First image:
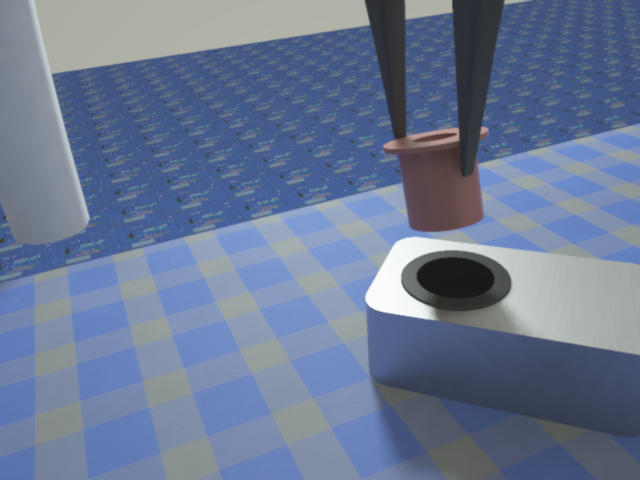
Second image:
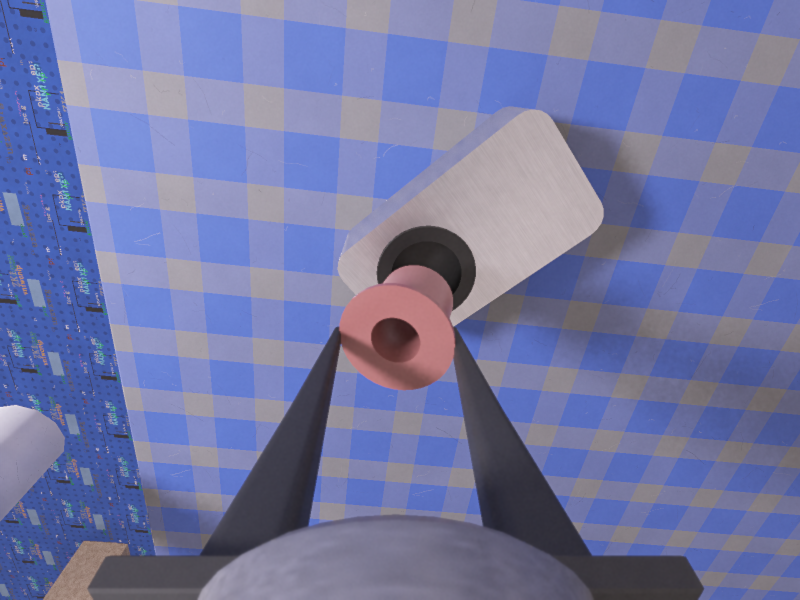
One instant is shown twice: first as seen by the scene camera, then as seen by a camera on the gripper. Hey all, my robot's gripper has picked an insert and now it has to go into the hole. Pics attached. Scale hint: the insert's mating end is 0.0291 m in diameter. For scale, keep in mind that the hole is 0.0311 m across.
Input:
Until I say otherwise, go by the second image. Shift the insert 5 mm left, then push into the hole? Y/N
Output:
No. That move goes the wrong way. Tilt the insert's back end 14° right and 3° to the far side, pivoting on its leading end. Move the insert 5 mm right. Then guide it straight in.
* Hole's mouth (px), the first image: [455, 276]
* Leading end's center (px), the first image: [446, 220]
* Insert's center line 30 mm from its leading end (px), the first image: [435, 144]
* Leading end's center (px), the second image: [416, 300]
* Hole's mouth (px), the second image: [426, 275]
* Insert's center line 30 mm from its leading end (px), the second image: [397, 336]
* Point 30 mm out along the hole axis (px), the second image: [431, 304]
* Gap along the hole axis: 24 mm
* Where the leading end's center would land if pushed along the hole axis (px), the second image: [414, 277]
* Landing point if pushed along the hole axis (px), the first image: [444, 271]
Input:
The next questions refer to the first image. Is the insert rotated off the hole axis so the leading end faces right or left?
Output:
Right
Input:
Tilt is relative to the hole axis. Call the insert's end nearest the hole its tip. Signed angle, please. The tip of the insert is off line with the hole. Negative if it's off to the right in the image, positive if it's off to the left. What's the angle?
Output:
-9°
